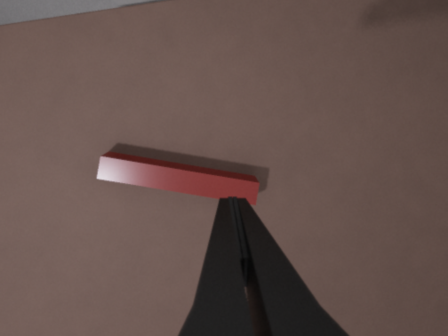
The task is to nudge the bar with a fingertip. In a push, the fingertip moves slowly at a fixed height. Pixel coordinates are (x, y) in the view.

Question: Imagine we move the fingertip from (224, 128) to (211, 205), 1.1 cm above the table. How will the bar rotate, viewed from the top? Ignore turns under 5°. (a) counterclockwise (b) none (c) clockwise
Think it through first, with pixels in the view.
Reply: In the view, it goes mostly down.
The center of mass is at (178, 177).
The push's line passes right of the center of mass.
Pushing down, right of the center of mass, turns it clockwise.
Answer: c
